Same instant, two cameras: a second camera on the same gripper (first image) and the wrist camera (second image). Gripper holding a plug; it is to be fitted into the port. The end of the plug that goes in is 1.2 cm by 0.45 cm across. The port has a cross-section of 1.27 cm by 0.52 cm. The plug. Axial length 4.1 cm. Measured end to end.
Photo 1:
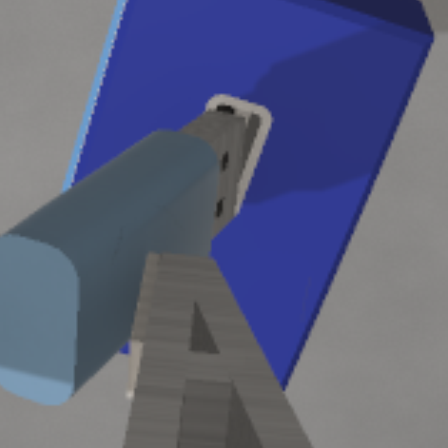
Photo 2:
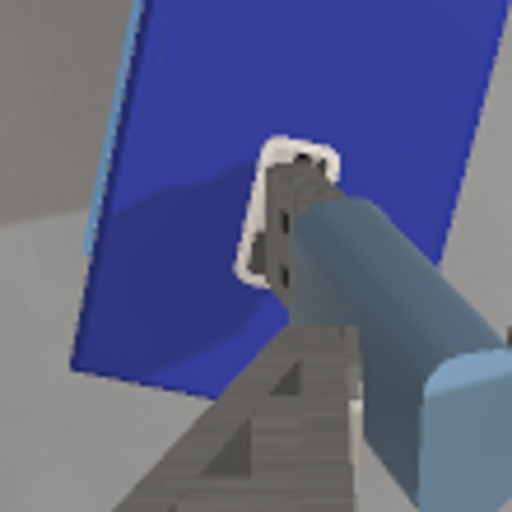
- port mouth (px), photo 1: (223,159)
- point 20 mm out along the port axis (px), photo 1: (214,250)
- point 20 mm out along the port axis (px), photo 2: (286,297)
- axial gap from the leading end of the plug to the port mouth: 1.3 mm
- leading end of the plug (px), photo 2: (287,221)
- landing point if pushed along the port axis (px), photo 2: (287,216)
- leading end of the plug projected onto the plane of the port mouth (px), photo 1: (222,158)
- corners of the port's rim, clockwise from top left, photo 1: (218,102), (263,116), (227,213), (184,200)
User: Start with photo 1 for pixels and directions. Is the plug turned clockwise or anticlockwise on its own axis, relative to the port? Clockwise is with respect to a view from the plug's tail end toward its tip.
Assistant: anticlockwise
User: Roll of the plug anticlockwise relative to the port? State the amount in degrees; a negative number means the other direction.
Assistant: 13
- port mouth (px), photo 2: (287,215)
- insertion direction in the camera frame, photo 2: [0.00, -0.39, 0.92]
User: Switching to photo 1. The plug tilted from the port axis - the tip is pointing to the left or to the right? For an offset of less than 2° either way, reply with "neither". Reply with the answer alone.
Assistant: right
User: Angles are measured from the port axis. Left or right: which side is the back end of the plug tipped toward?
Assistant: Left
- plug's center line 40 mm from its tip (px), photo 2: (465,431)
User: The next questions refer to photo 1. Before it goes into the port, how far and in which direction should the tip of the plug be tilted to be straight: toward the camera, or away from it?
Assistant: 5° toward the camera
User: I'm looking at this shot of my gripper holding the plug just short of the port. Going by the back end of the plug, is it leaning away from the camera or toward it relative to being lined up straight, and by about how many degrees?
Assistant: Toward the camera, 5°
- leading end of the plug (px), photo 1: (222,163)
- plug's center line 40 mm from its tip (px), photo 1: (37,316)
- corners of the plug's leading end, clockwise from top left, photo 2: (265,163), (311,158), (309,276), (264,282)
